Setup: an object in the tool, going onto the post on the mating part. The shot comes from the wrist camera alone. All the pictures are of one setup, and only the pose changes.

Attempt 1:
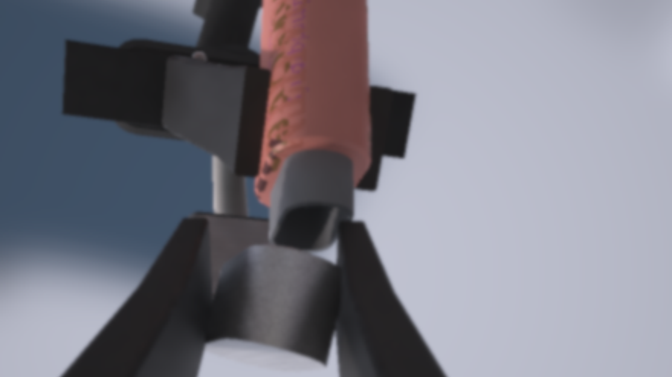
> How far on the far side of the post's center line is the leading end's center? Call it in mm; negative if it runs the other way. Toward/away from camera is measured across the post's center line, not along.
-4
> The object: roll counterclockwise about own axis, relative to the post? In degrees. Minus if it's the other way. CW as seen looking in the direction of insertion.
-10
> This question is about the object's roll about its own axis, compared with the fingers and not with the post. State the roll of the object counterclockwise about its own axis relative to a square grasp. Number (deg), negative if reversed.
-22

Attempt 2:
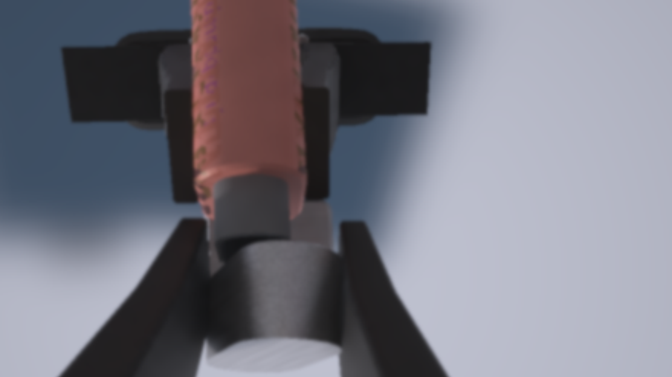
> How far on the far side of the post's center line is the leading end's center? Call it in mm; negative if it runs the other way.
0
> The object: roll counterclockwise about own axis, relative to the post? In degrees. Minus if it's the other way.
-22
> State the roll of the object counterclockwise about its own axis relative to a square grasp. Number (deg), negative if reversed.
-24

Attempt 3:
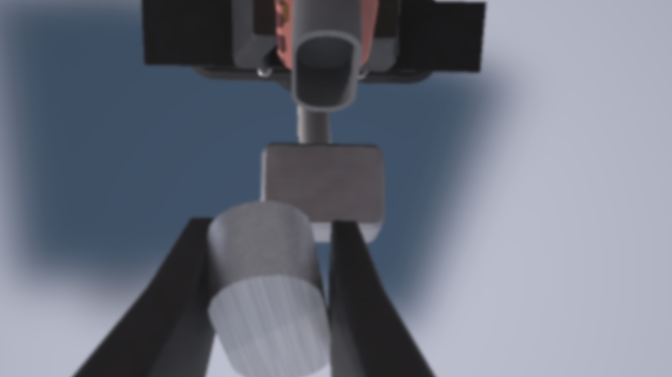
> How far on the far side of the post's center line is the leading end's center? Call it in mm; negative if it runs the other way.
3
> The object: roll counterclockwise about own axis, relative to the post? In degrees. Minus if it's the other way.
8
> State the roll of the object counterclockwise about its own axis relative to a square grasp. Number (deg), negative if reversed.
9

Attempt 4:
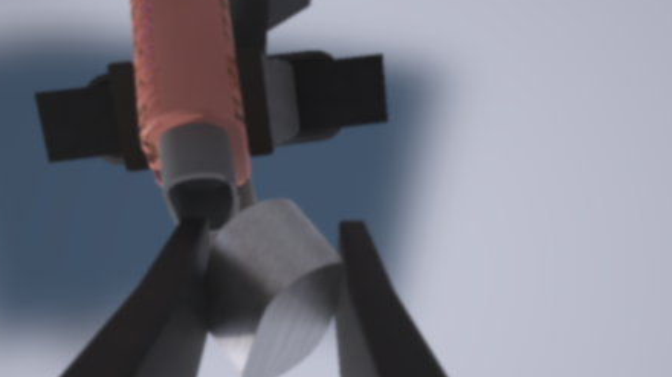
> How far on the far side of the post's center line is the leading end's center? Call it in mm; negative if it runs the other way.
-2
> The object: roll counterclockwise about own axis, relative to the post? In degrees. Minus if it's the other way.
-23
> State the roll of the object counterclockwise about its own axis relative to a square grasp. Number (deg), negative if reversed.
-18

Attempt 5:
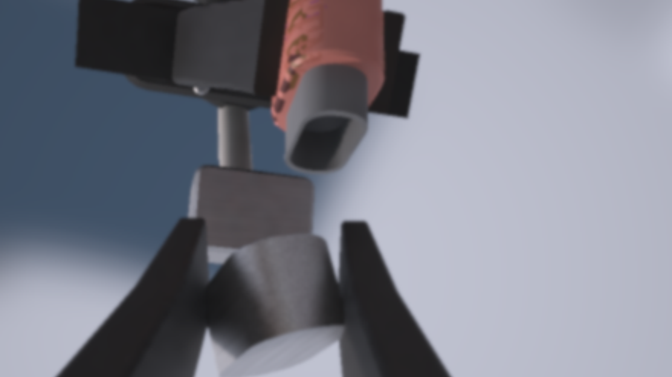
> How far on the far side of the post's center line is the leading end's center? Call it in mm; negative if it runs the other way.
-4
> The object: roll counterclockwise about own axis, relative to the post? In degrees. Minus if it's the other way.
-11
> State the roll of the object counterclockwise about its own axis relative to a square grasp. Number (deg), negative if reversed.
-23

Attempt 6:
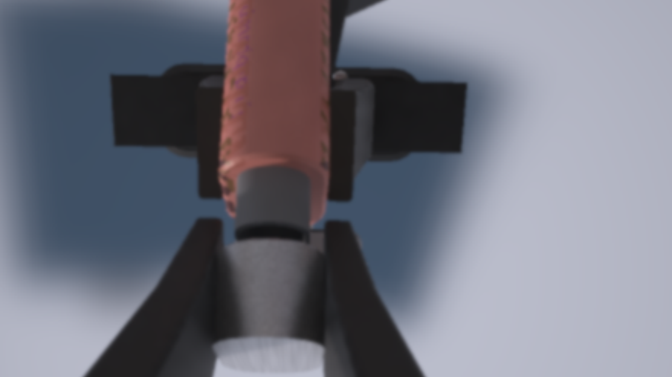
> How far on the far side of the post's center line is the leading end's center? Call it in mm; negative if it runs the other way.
0
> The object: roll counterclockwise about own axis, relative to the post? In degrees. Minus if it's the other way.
0
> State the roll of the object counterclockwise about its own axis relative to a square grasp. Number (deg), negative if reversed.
0

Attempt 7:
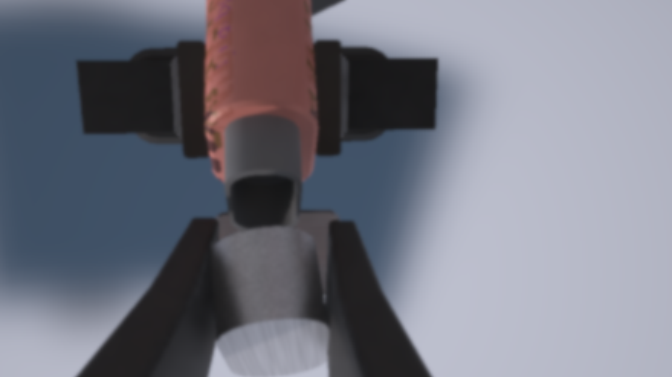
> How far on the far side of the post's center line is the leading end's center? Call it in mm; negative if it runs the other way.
5
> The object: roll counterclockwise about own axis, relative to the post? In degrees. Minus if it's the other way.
5
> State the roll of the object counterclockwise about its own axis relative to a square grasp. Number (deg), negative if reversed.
4

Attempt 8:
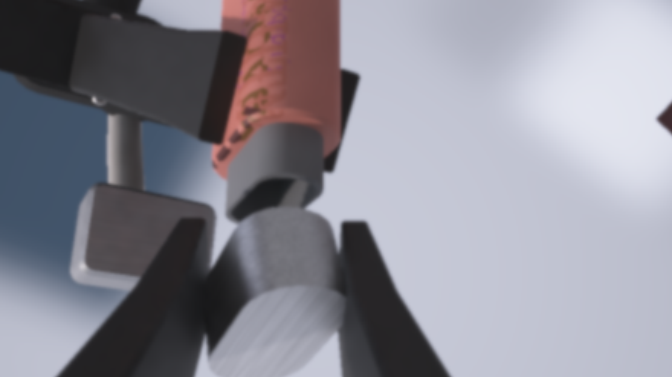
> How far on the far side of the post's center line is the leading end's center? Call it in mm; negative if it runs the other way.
-2
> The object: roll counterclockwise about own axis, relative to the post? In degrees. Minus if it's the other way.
-1
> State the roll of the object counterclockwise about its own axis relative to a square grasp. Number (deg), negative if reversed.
-25
